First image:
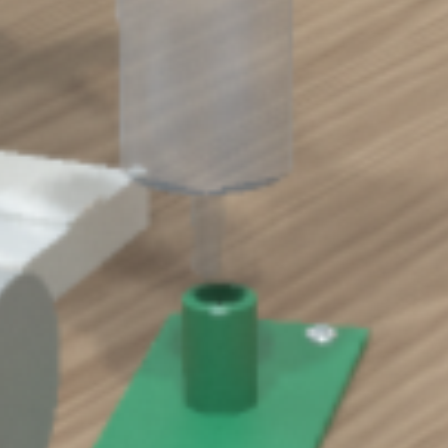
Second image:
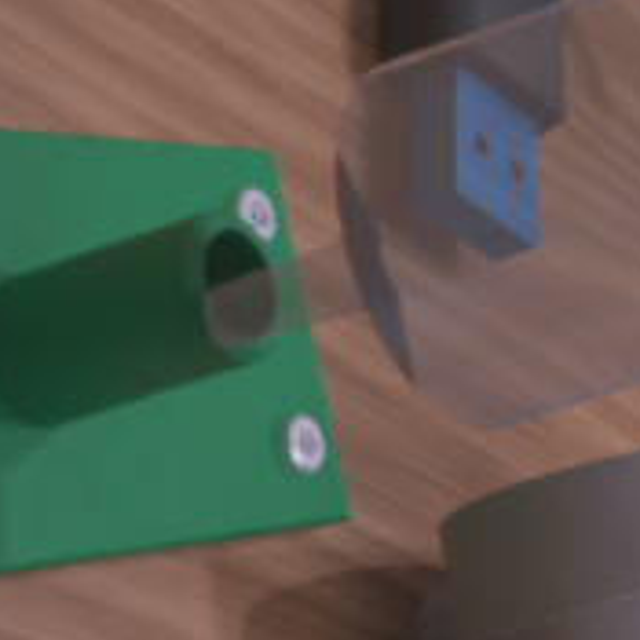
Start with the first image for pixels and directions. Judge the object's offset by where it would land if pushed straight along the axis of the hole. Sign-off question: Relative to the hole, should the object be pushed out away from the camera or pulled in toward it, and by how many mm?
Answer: In toward the camera, 5 mm
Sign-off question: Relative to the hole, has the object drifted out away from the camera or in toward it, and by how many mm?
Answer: Out away from the camera, 5 mm
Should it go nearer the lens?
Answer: Yes
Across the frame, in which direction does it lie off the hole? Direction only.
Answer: left
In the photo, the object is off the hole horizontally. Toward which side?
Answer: The left side
